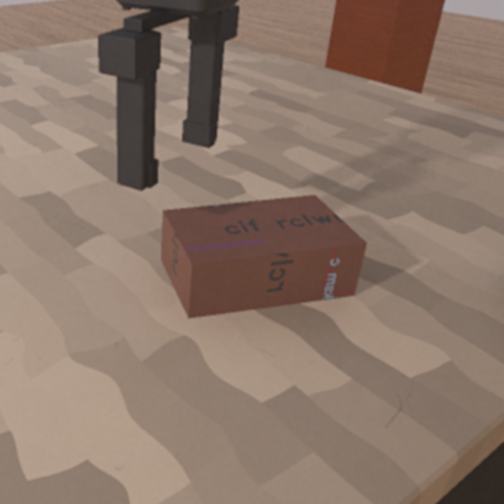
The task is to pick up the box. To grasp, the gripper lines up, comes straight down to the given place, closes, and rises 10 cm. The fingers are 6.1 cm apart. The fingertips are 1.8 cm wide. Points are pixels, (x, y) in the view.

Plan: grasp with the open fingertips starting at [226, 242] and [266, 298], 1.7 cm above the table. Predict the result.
A finger hits the box on the way in.
